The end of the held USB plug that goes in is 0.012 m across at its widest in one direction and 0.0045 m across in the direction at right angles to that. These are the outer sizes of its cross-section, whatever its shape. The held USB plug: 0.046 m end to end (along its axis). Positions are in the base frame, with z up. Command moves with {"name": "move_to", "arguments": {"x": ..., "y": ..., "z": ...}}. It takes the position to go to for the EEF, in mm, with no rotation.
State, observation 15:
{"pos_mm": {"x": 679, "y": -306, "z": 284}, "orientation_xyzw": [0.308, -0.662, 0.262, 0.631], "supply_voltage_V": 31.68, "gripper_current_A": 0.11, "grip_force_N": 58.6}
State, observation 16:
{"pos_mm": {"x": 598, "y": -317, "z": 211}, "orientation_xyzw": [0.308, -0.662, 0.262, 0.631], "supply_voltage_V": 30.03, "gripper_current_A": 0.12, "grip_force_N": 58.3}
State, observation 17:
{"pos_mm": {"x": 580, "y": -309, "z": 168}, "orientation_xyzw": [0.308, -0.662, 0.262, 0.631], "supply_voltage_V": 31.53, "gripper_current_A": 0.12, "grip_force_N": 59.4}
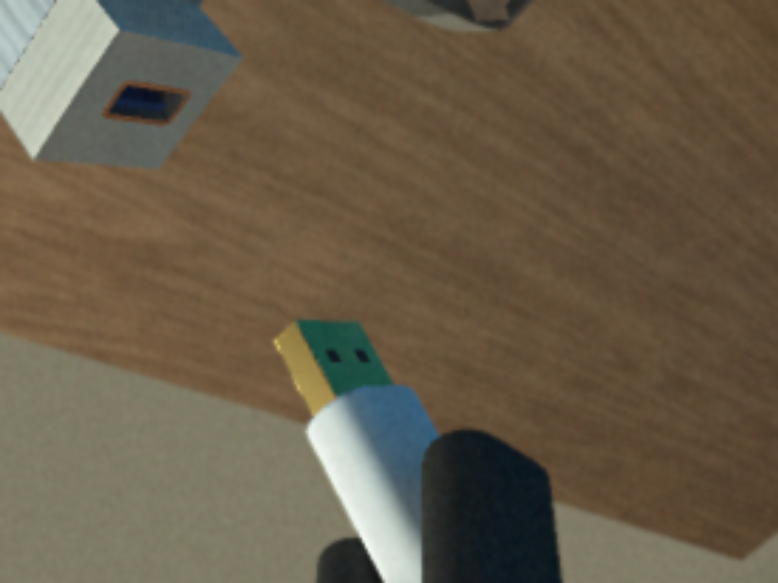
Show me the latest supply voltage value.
31.53 V
